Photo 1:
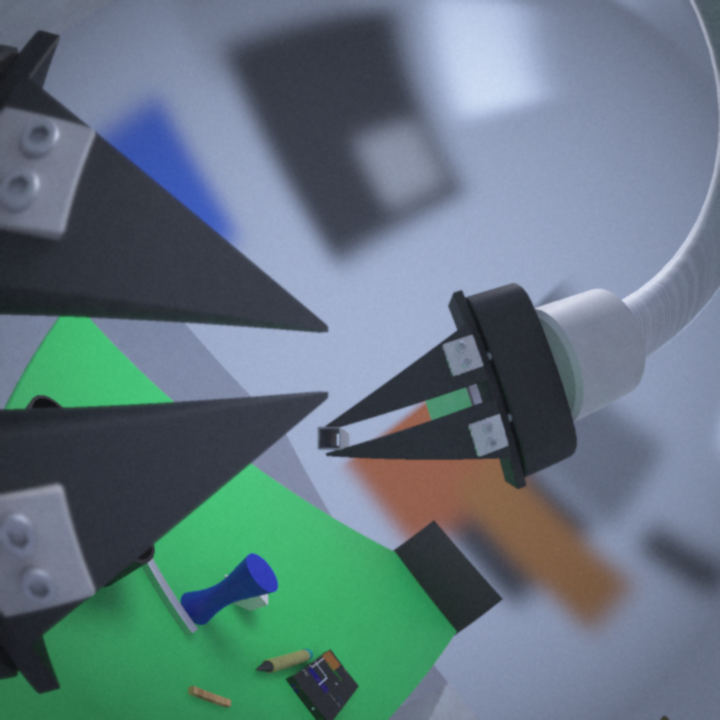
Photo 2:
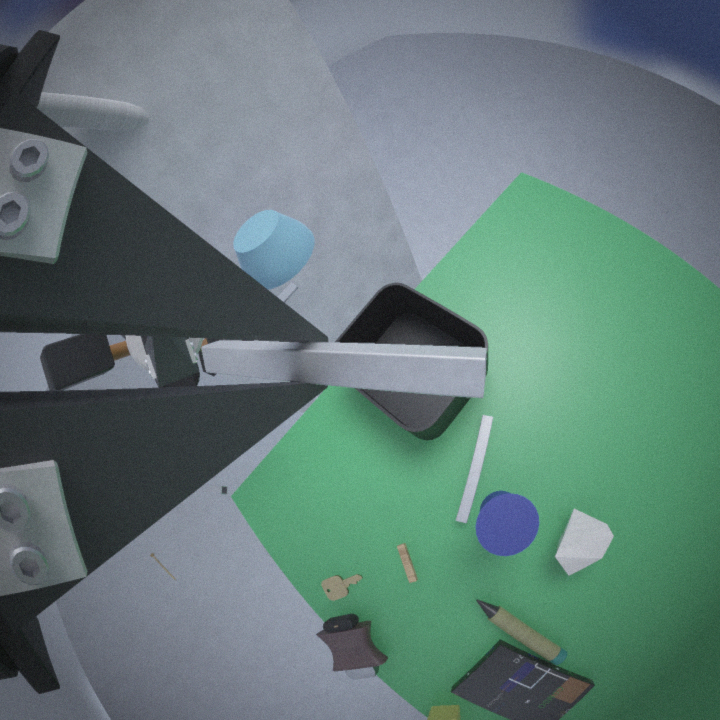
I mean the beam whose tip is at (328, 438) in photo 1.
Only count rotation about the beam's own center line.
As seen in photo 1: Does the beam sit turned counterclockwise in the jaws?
no
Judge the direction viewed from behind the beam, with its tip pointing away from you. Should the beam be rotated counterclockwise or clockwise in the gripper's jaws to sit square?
clockwise
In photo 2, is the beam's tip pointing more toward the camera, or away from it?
away
